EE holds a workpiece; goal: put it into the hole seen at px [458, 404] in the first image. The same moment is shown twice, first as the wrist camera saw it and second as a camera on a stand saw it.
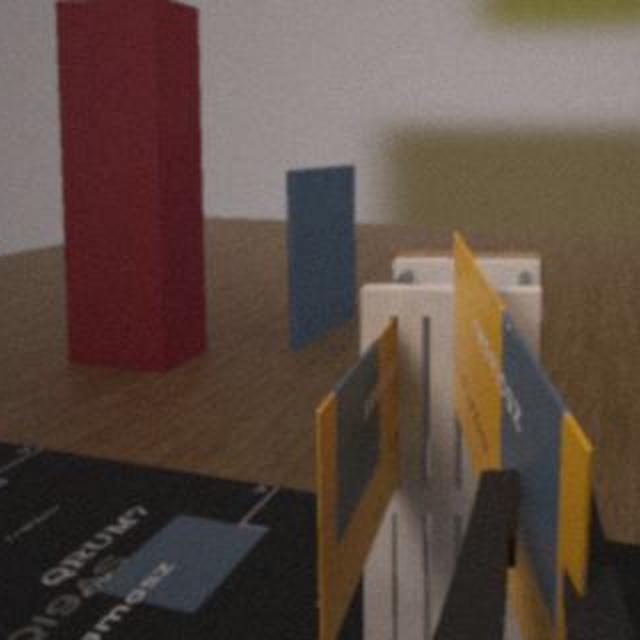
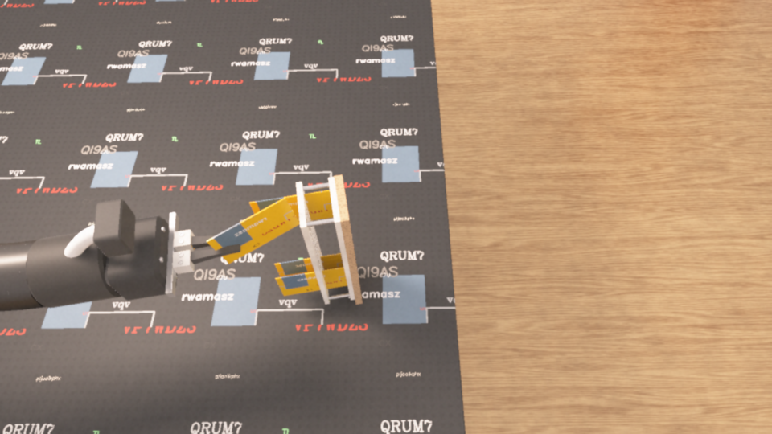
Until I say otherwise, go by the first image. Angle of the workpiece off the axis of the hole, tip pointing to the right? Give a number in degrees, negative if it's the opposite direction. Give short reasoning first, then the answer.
Tip at (455, 320)
50 mm back along its center line: (502, 440)
If it were straight, that would be at (411, 418)
The difference has a component of 93.9 px to the right
At about 5.16 px/mm, that's 93.9 / 5.16 = 18.2 mm
Its rear end leans asin(18.2 / 50) = 21° that way, so its tip points to the left
Final answer: -21
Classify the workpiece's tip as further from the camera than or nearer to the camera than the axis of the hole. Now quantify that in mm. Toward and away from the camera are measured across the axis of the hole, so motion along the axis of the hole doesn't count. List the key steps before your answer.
The first image: tip at (455, 320), hole at (458, 404)
The second image: tip at (292, 211), hole at (303, 224)
Let g be the gap along the axis, d the offset away from the first image's camera, and s the offset to the right in the first image
s ≈ -9.4 mm
In the first image it looks -20.8 mm out along the axis: 0.51 g + 0.86 d + 0.05 s = -20.8
In the second image it looks 9.0 mm out along the axis: 1.0 g - 0.09 d + 0.02 s = 9.0
Solving: g = 6.7 mm, d = -27.6 mm
Final answer: nearer, 27.6 mm
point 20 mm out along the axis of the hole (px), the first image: (446, 445)
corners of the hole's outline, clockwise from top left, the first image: (454, 316), (462, 316), (462, 491), (454, 491)
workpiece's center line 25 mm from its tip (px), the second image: (271, 223)
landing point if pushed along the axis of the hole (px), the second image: (299, 210)
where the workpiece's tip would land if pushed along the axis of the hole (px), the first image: (459, 312)
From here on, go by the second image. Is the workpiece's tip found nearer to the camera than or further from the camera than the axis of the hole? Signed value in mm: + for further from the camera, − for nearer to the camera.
-24.8
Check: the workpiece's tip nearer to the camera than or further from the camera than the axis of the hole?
nearer
